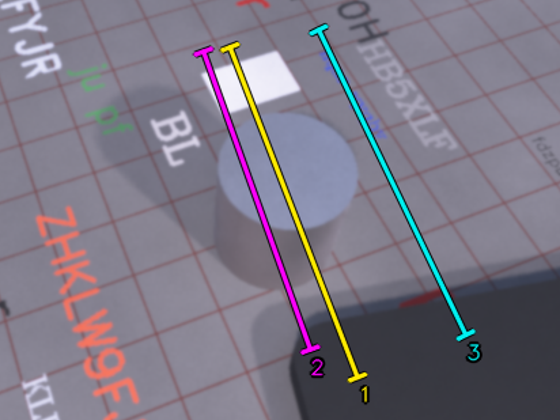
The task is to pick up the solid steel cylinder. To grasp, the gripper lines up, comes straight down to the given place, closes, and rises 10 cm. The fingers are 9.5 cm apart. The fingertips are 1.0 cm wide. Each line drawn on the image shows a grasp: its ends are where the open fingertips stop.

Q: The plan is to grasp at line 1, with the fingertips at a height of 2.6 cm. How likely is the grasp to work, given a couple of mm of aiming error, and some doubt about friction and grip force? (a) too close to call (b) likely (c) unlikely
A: b
